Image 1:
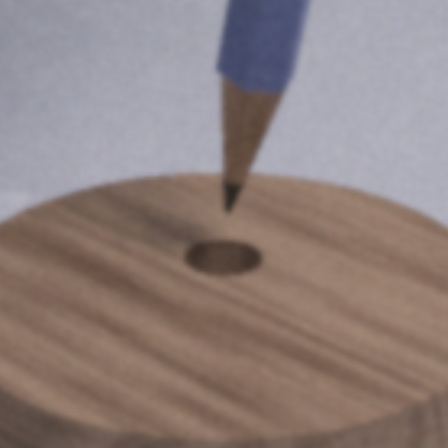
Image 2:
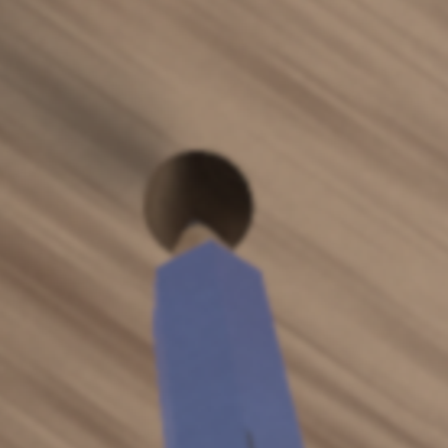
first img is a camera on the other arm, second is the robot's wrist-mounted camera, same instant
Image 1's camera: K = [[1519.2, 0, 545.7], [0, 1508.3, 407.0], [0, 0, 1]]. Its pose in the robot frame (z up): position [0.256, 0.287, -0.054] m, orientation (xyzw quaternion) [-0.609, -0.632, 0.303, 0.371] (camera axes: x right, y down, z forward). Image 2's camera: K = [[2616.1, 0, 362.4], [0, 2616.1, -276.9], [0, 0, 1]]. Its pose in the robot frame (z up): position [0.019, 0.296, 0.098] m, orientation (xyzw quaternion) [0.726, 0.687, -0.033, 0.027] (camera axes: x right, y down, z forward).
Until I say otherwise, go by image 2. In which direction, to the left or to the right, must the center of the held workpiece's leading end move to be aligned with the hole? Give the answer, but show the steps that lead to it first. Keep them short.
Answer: Leading end at (194, 225), hole at (198, 205)
Gap along the axis ≈ 7.8 mm
Pushed straight in, it lands at (206, 211)
Its miss has a component of 8.1 px to the right
Scale that way ≈ 10.09 px/mm
Offset = 8.1 / 10.09 = 0.8 mm
So: Left
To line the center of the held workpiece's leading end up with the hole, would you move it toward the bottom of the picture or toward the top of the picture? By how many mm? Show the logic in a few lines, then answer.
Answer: Leading end at (194, 225), hole at (198, 205)
Gap along the axis ≈ 7.8 mm
Pushed straight in, it lands at (206, 211)
Its miss has a component of 5.2 px toward the bottom of the picture
Scale that way ≈ 10.19 px/mm
Offset = 5.2 / 10.19 = 0.5 mm
So: 0.5 mm up
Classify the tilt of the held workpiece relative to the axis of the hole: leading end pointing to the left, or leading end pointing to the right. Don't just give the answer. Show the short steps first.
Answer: Leading end at (194, 225)
50 mm back along its center line: (226, 413)
If it were straight, that would be at (96, 347)
The difference has a component of 126.9 px to the right
At about 12.97 px/mm, that's 126.9 / 12.97 = 9.8 mm
Its tail end leans asin(9.8 / 50) = 11° that way, so its leading end points to the left
So: Left
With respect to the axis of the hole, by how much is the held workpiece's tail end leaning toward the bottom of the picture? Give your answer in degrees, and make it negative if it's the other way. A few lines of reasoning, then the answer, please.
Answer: Leading end at (194, 225)
50 mm back along its center line: (226, 413)
If it were straight, that would be at (96, 347)
The difference has a component of 67.5 px toward the bottom of the picture
At about 13.12 px/mm, that's 67.5 / 13.12 = 5.1 mm
Its tail end leans asin(5.1 / 50) = 6° that way, so its leading end points toward the top of the picture
So: 6
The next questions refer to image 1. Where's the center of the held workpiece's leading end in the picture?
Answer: (227, 210)
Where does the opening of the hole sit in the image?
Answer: (223, 257)
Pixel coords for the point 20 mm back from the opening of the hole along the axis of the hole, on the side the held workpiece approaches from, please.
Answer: (221, 126)
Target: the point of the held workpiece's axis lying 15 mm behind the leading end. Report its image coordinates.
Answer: (246, 119)
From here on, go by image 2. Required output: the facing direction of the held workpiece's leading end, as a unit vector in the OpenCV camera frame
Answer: [-0.11, -0.10, 0.99]
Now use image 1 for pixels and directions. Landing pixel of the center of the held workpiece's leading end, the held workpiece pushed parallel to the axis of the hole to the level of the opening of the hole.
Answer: (228, 259)
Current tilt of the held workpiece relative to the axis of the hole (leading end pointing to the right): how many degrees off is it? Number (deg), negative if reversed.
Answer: -10
